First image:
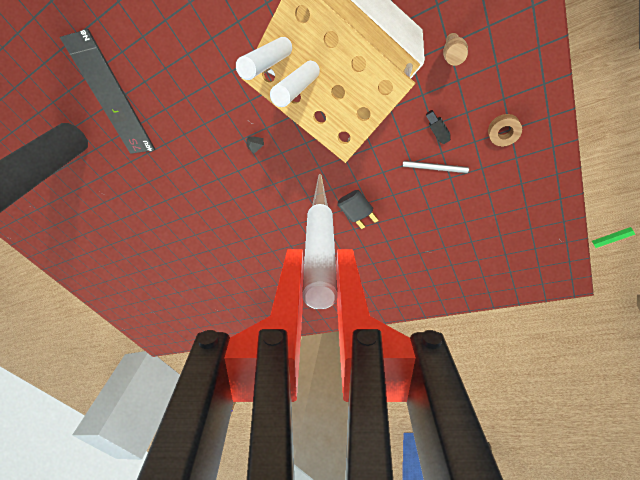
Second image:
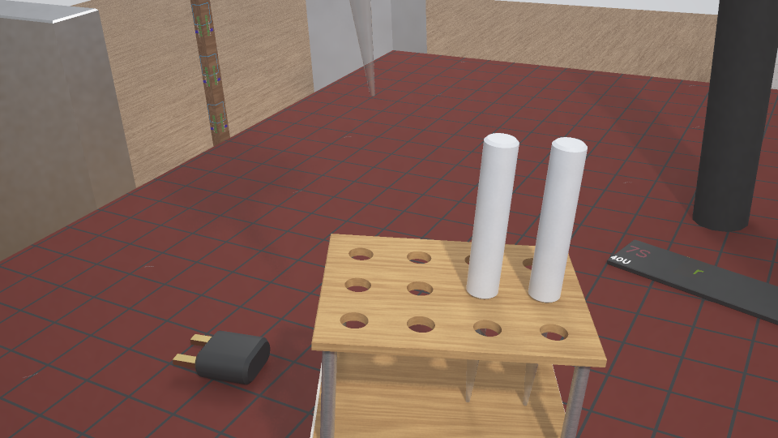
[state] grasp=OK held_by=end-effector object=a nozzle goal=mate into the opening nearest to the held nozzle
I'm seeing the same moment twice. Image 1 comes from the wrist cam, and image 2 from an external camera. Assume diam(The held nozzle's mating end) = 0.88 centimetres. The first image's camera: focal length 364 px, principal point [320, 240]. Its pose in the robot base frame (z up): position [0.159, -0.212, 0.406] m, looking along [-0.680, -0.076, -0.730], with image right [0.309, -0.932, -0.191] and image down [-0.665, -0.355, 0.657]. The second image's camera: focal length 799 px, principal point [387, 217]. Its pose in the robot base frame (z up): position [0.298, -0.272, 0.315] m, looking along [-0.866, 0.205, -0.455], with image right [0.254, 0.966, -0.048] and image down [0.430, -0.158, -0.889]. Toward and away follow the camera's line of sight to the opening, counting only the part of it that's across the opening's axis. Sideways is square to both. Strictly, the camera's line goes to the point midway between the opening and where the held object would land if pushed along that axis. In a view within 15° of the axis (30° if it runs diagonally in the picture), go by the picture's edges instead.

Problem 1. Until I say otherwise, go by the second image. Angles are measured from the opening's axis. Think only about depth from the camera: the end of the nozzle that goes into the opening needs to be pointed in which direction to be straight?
Toward the camera

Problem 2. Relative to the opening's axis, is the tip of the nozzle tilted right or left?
right

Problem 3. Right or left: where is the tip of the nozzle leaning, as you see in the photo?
right

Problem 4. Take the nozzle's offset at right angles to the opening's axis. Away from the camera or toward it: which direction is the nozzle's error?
Toward the camera.
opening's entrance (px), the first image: [344, 137]
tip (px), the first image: [319, 175]
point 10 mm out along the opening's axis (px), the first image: [340, 143]
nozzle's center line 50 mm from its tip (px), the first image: [319, 214]
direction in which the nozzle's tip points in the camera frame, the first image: [0.00, -0.51, 0.86]
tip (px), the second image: [372, 94]
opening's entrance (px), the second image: [361, 253]
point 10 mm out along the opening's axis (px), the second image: [362, 231]
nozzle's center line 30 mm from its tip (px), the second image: [362, 16]
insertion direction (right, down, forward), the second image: [-0.06, 0.89, 0.46]
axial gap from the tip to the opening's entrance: 64.9 mm
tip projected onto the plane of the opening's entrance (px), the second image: [364, 258]
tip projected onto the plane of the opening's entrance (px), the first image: [344, 133]
